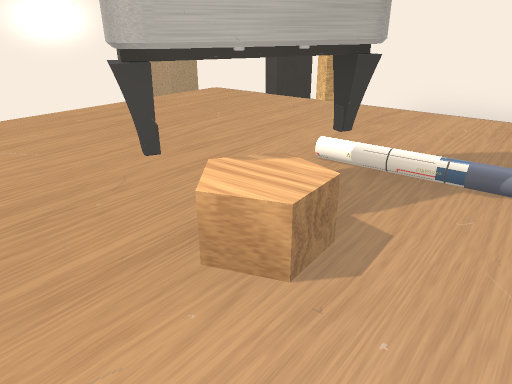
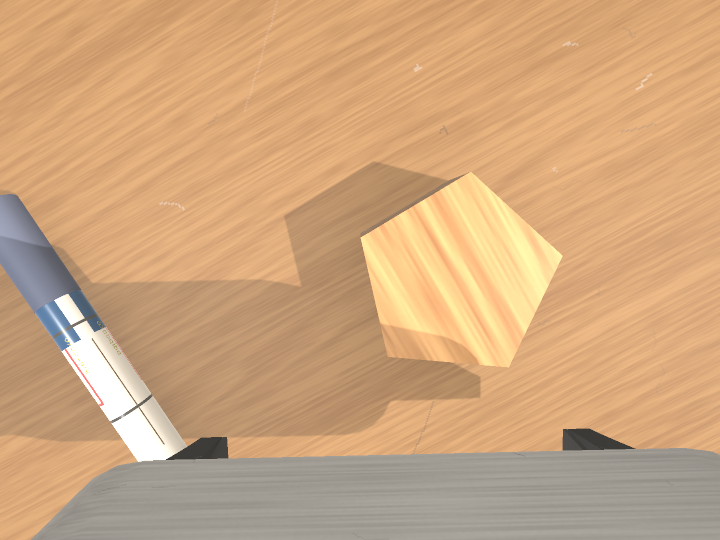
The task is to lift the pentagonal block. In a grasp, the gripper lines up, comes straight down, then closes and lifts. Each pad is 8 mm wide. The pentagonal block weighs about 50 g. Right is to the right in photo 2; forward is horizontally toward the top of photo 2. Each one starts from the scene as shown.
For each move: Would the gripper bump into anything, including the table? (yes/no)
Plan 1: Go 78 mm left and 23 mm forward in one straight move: no
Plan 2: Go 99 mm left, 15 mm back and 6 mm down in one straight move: no
